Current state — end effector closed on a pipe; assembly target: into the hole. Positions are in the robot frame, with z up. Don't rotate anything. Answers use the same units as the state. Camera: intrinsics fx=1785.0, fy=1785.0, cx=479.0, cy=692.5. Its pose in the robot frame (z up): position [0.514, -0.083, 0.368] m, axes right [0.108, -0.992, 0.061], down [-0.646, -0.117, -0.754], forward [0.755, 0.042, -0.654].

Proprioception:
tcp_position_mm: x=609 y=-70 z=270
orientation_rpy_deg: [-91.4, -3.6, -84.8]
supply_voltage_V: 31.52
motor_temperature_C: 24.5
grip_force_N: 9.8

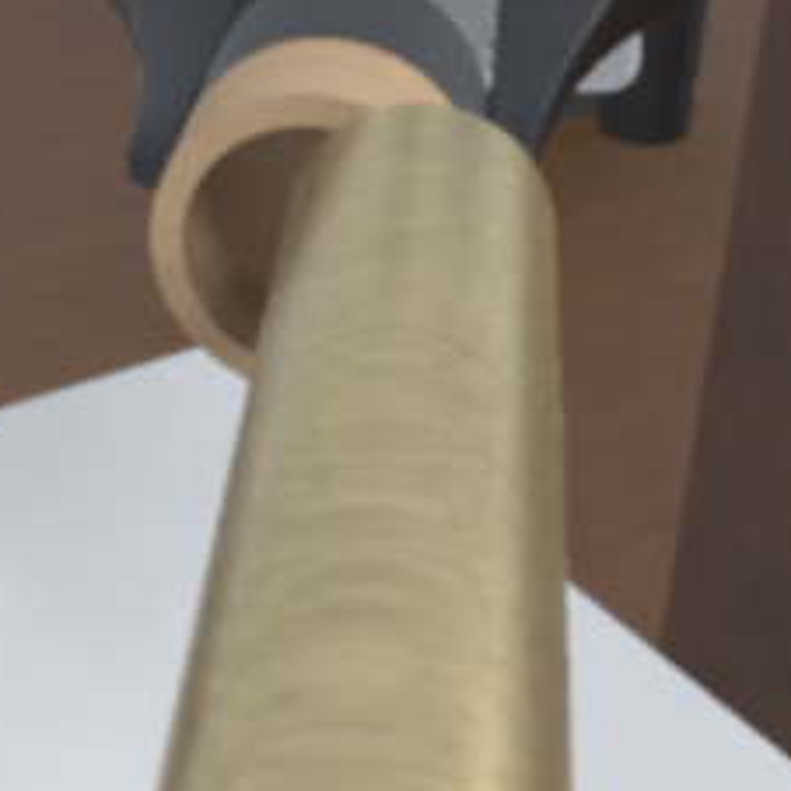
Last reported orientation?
[-91.4, -3.6, -84.8]

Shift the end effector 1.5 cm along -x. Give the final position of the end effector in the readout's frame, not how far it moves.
x=594 y=-70 z=270

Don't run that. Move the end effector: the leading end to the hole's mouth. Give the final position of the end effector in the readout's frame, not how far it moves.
x=609 y=-57 z=266
